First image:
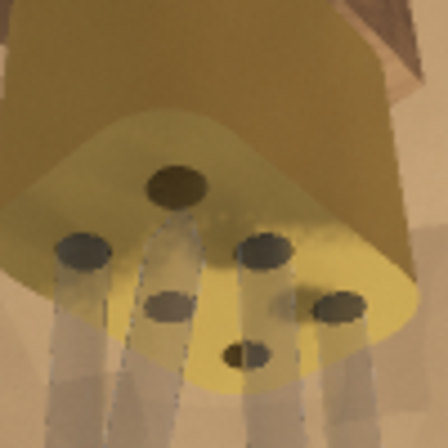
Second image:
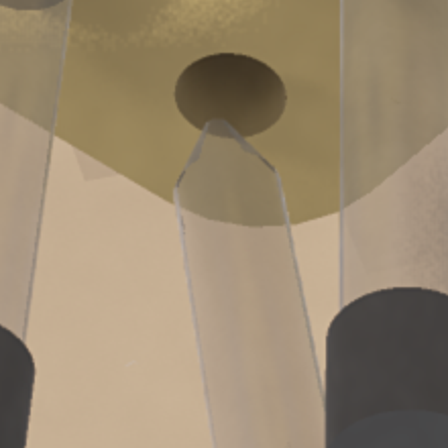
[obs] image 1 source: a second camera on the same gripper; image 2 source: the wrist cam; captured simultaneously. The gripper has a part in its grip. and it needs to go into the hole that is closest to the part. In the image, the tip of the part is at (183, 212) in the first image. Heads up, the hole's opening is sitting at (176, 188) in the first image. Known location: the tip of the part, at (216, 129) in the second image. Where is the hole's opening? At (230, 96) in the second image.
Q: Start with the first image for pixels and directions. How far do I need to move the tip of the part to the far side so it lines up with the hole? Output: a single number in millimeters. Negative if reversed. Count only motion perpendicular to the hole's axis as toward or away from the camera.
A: -0.4

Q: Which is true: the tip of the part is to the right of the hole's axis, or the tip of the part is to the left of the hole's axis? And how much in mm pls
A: 0.9 mm right

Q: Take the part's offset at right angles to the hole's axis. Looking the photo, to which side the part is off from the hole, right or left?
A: Right

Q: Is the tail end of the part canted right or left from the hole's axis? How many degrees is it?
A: 9 degrees left

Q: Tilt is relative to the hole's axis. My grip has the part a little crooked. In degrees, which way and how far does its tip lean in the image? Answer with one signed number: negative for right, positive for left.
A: -9°
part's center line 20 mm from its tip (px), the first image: (160, 326)
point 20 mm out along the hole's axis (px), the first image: (177, 300)
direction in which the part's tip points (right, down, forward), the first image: [0.19, -0.86, 0.46]
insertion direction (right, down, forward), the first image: [0.03, -0.87, 0.49]
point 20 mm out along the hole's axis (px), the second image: (220, 277)
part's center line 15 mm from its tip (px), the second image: (240, 261)
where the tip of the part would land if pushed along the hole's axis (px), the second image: (218, 93)
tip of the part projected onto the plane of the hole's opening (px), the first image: (182, 190)

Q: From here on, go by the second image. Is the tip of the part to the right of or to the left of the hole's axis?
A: left

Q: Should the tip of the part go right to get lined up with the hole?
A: yes
